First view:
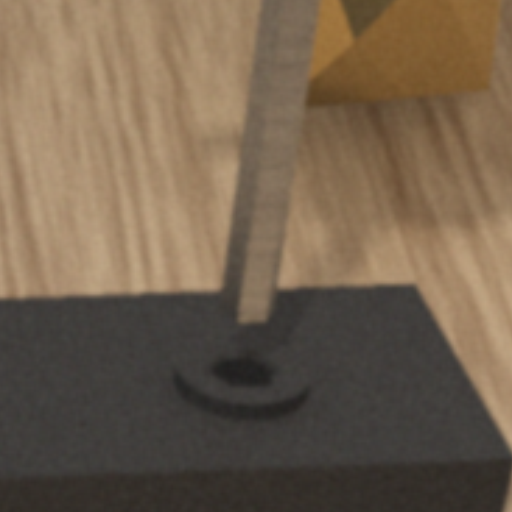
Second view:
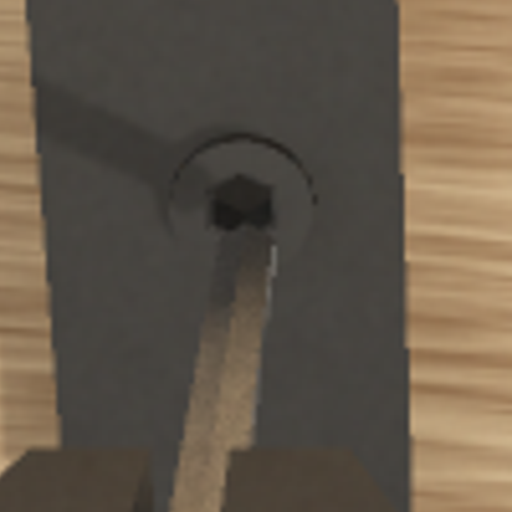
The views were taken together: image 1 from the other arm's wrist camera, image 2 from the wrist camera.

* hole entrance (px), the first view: (243, 368)
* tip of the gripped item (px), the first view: (245, 313)
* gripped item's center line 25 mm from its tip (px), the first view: (283, 51)
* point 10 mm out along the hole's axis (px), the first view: (261, 273)
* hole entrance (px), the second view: (241, 208)
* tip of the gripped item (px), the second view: (247, 250)
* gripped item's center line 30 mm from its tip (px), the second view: (218, 442)
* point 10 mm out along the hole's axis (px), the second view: (238, 259)
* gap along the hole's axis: 6.2 mm
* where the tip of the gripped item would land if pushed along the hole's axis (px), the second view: (248, 218)
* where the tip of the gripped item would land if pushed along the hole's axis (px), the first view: (235, 372)
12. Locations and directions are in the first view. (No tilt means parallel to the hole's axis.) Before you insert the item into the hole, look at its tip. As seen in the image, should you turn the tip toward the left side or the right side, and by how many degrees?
The left side, 2 degrees
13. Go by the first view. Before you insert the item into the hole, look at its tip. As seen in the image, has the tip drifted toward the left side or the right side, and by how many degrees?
The right side, 2 degrees
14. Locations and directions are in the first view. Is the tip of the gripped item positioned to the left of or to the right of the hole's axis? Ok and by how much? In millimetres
left, 0.7 mm
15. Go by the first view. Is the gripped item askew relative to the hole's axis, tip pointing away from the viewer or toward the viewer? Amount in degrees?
toward, 2°
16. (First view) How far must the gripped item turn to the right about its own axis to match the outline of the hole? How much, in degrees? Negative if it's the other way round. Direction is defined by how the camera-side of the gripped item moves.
2
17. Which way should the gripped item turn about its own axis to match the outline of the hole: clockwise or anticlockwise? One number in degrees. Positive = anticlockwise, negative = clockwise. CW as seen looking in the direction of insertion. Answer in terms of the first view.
2
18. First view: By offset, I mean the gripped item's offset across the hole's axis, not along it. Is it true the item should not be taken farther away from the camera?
No
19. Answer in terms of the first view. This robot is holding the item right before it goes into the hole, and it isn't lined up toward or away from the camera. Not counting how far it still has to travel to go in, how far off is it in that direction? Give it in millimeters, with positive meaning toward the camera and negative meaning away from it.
+0.8 mm
